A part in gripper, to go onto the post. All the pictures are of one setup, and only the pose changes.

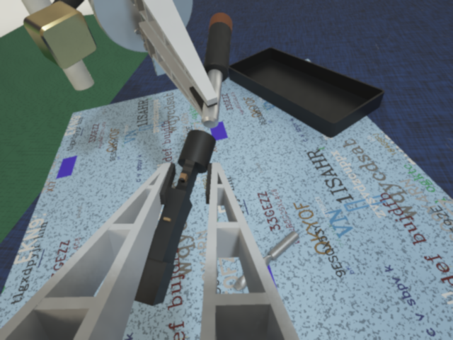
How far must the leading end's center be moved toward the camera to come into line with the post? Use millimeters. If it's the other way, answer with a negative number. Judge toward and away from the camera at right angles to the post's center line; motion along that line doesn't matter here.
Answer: 2.0

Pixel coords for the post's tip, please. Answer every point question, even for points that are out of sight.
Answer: (209, 124)

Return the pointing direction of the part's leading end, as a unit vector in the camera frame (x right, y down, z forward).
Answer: [0.25, -0.89, 0.38]

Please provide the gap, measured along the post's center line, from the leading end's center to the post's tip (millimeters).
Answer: 8.2

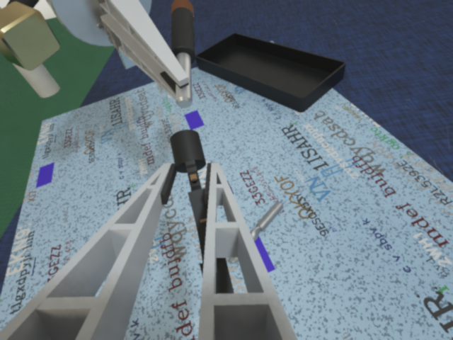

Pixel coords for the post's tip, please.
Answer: (184, 104)

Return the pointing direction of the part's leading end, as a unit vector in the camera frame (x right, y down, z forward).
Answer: [-0.25, -0.90, 0.35]

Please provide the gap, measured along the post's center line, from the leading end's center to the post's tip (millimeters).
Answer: 23.7

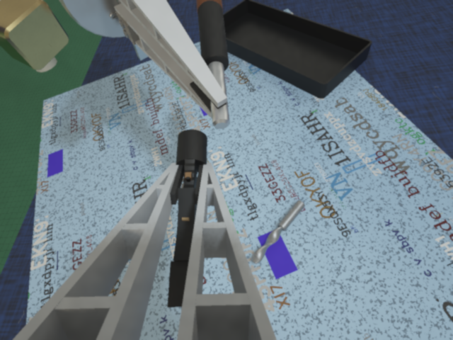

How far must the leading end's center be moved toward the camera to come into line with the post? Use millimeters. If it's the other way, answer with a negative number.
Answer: 5.1

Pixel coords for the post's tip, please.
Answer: (221, 125)

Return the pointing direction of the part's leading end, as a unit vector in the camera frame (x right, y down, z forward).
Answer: [-0.02, -0.90, 0.44]

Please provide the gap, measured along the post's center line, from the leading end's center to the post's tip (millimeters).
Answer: 3.2

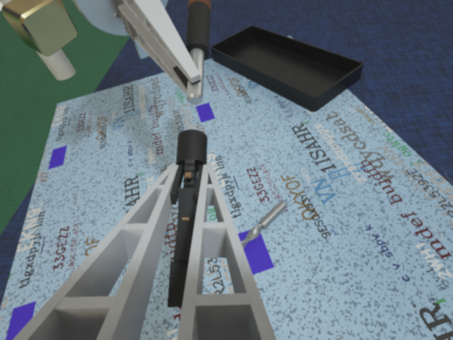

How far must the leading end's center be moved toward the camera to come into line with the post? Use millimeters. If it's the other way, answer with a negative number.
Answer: 0.3

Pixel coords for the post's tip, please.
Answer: (194, 100)

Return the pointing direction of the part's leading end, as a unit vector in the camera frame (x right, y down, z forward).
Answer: [-0.02, -0.90, 0.44]

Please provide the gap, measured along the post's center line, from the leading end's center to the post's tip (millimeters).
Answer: 25.5

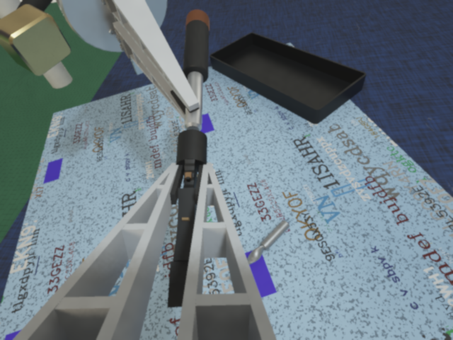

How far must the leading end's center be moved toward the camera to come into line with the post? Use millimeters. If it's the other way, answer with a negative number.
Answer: 0.0

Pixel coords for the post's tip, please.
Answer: (193, 129)

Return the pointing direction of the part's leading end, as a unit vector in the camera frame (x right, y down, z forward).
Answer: [-0.02, -0.90, 0.44]

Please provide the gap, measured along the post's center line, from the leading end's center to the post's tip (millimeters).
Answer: 5.3

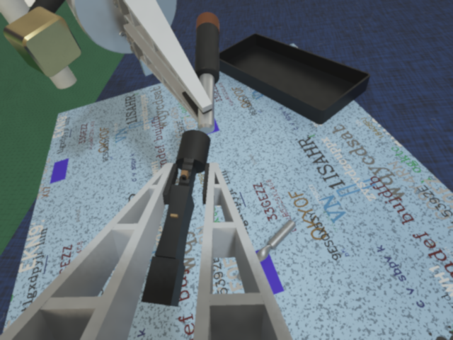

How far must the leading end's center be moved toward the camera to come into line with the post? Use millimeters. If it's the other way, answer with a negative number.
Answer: -1.1

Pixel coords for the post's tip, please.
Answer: (205, 130)

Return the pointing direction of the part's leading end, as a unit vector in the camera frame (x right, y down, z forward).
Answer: [0.12, -0.87, 0.48]

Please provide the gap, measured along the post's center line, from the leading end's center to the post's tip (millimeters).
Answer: 6.3

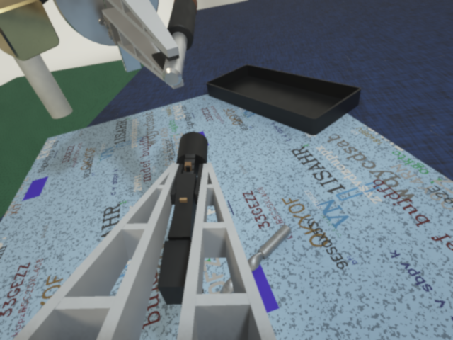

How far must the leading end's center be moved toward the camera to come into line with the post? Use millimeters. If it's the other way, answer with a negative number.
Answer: 30.6

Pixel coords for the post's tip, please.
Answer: (171, 78)

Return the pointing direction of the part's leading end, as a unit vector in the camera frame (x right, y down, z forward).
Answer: [-0.02, -0.73, 0.68]

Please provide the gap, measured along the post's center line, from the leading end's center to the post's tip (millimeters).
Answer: 12.0

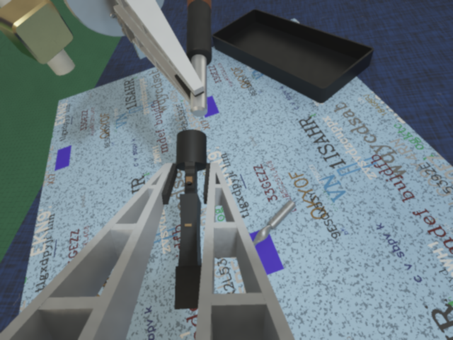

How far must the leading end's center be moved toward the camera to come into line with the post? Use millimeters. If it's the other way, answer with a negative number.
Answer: -0.4

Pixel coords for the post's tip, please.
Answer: (198, 113)

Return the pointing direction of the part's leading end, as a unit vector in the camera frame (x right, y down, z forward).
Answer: [-0.04, -0.95, 0.32]

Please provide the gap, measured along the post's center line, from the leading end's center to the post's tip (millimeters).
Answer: 14.9
